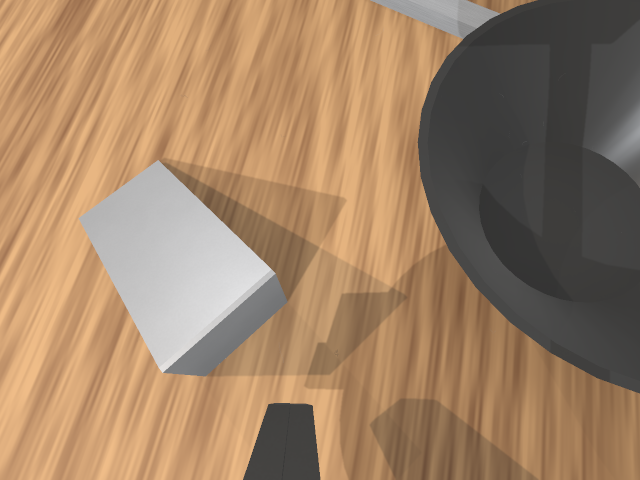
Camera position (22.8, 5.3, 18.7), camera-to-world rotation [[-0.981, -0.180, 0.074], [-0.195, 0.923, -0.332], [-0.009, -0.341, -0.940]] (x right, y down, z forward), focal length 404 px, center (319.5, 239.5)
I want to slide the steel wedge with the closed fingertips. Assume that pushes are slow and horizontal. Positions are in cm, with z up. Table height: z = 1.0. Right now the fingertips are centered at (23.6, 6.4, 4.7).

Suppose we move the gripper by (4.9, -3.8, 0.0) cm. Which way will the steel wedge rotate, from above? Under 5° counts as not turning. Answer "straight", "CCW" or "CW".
straight

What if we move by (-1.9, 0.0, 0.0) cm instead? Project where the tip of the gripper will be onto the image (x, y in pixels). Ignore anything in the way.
(349, 427)

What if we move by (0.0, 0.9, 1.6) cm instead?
(279, 456)
